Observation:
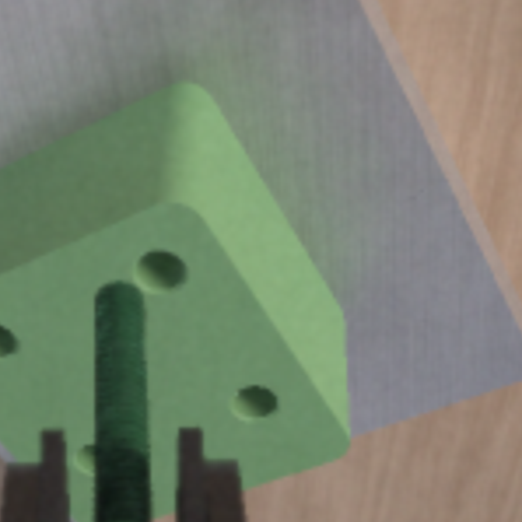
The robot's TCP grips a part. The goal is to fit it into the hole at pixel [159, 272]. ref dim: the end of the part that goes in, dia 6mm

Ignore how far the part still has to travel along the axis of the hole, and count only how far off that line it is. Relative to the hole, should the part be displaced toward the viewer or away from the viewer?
Away from the viewer

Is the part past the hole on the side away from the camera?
No

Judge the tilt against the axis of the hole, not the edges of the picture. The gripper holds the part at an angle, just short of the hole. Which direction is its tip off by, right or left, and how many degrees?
Left, 6 degrees

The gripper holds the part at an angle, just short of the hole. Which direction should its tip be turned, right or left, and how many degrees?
Right, 6 degrees
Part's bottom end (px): (119,298)
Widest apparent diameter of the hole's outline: 50 px
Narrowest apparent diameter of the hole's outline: 39 px
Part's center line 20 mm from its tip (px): (121,422)
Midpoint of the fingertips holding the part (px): (122,485)
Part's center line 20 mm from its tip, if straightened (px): (102,420)
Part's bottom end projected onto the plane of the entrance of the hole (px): (131,211)
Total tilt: 6°
